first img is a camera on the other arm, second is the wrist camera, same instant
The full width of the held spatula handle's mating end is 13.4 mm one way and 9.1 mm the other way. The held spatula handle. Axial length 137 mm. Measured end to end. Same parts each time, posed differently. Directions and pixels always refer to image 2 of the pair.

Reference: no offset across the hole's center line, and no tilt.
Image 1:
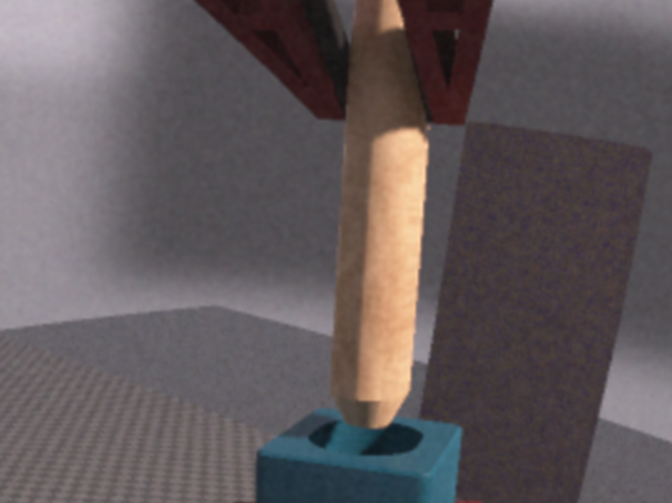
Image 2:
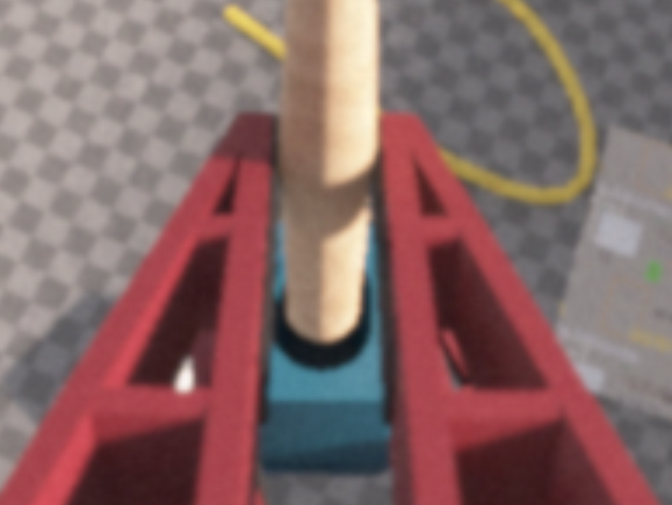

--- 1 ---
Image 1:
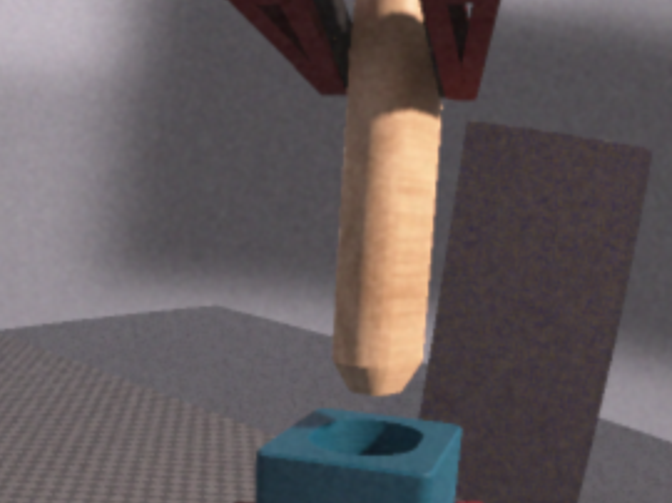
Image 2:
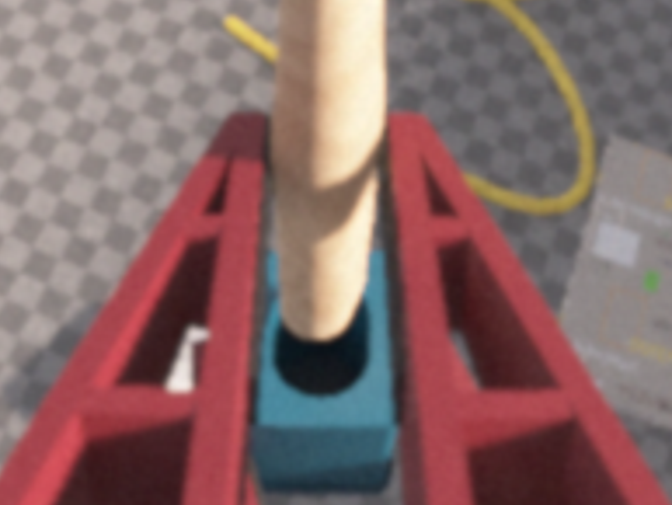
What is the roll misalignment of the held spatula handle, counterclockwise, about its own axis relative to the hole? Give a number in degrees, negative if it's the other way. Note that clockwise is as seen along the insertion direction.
-23
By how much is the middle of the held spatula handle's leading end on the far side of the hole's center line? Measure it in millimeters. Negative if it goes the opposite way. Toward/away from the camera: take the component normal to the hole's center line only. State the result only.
3
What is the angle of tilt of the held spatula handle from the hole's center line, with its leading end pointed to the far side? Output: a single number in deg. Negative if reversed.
0
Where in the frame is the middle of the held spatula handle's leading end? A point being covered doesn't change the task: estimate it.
x=321, y=302
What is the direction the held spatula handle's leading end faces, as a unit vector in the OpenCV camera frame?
[0.01, 0.49, 0.87]

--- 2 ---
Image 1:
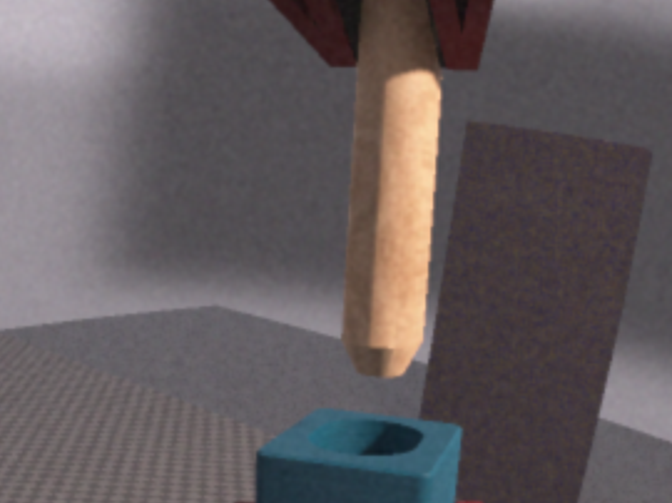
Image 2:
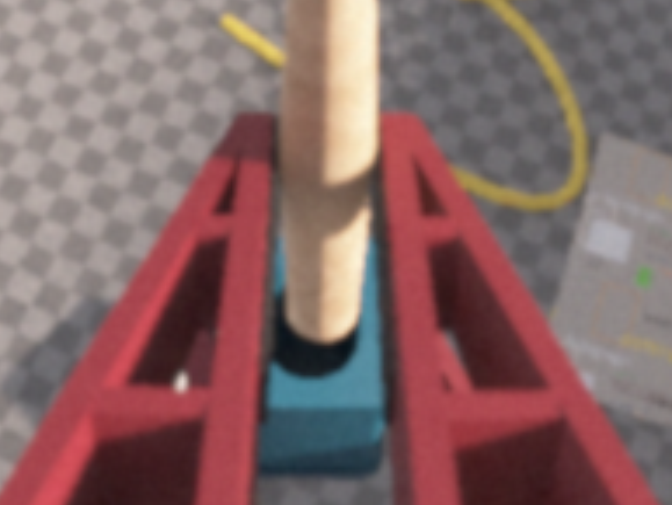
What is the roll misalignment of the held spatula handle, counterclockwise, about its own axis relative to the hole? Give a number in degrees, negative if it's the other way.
0
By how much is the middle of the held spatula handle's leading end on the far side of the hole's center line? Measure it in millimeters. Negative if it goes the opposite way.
-1
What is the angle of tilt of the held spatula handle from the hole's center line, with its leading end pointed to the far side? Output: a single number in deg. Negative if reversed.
0
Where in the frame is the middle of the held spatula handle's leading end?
x=321, y=302
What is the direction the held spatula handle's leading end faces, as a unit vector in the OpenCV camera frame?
[0.01, 0.49, 0.87]

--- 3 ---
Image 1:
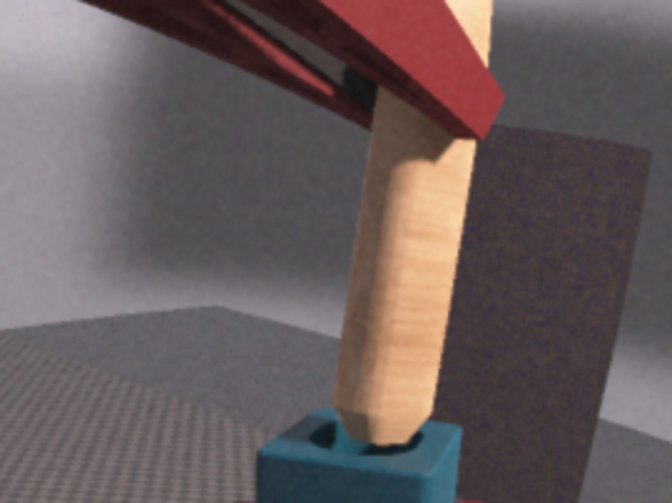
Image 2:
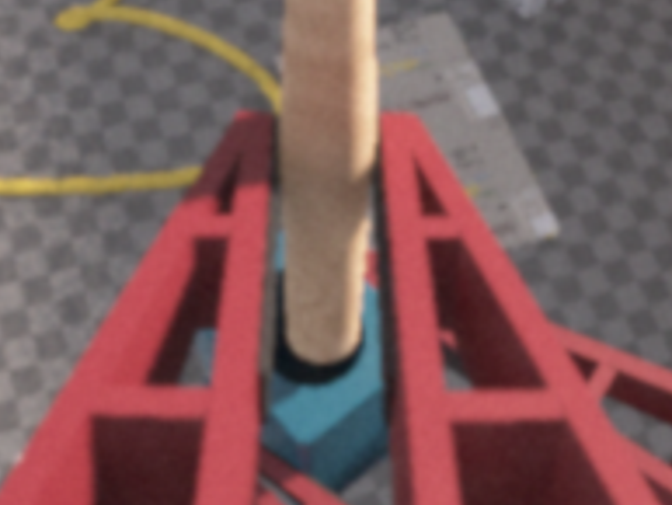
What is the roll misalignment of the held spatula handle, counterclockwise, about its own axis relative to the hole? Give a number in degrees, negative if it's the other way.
-40
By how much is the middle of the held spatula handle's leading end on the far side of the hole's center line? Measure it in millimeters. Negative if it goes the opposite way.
-1
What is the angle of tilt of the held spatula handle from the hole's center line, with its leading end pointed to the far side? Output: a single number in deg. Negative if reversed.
-5
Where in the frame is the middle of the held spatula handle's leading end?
x=322, y=327
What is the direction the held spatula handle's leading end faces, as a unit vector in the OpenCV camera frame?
[0.01, 0.56, 0.83]

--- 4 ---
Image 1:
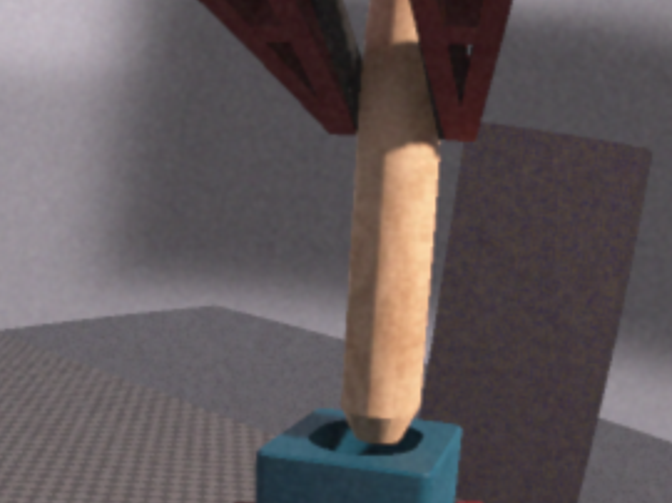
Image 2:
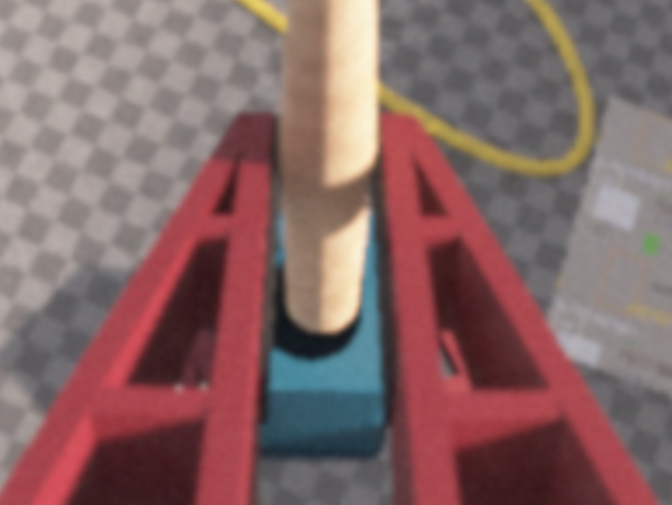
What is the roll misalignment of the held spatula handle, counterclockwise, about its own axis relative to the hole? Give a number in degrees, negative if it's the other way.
0
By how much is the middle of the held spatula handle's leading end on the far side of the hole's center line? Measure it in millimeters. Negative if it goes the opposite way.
1
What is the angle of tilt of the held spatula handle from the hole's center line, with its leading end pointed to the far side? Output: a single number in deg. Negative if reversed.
0
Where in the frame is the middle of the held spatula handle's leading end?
x=321, y=293
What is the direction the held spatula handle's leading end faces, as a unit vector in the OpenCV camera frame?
[0.01, 0.46, 0.89]

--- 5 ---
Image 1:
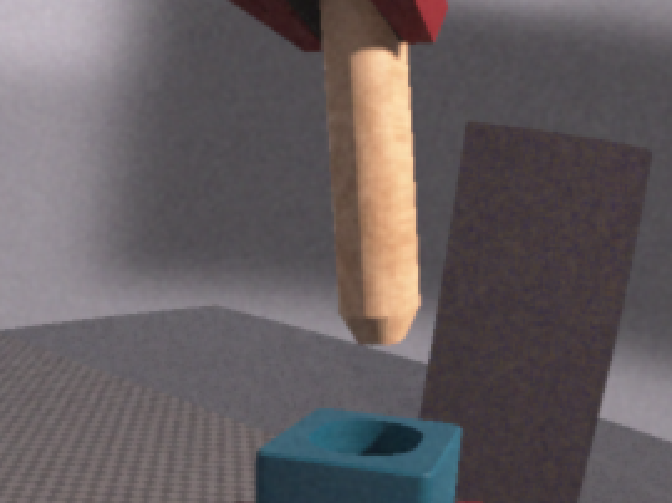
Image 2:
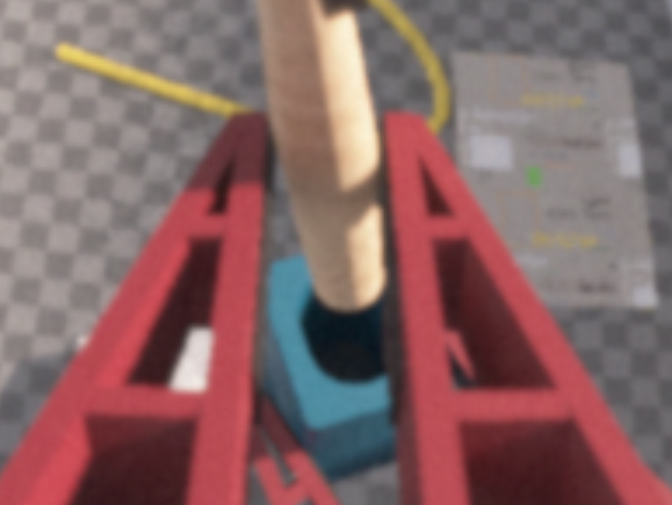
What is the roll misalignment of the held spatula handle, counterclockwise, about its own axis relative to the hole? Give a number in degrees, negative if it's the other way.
-3
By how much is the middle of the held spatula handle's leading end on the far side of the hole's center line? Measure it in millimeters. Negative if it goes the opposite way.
4
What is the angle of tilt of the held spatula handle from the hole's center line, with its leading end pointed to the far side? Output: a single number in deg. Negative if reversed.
6
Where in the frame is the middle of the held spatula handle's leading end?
x=343, y=269
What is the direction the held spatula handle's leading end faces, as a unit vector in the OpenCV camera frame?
[0.08, 0.38, 0.92]
